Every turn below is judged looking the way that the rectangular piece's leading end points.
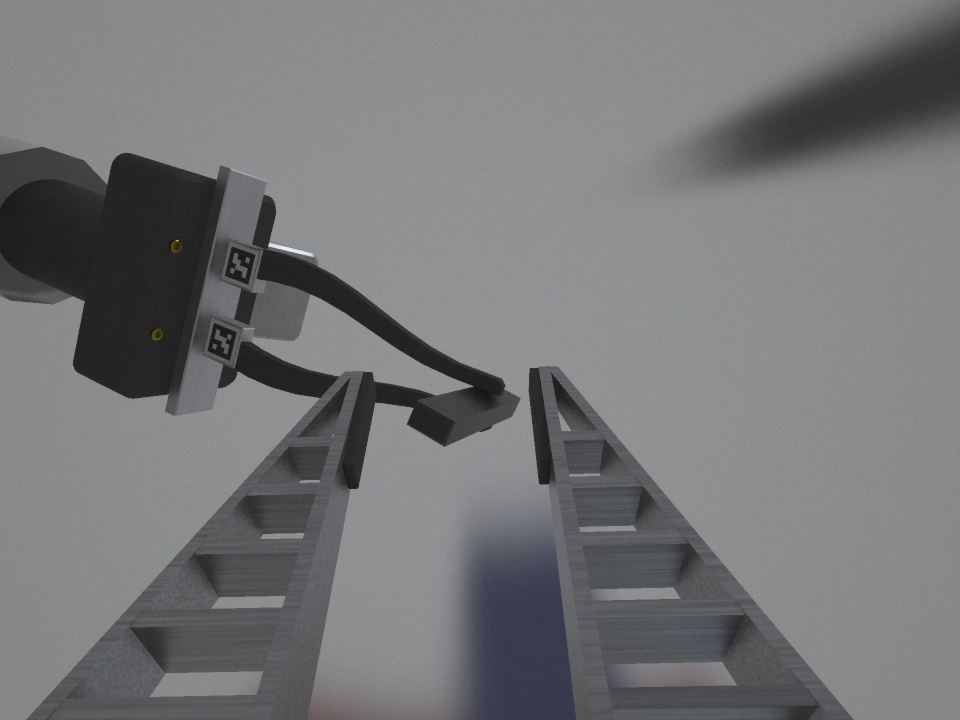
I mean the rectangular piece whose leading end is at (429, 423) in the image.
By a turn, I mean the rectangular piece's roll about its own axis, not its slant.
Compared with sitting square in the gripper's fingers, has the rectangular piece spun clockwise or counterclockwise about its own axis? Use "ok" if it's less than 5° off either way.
counterclockwise
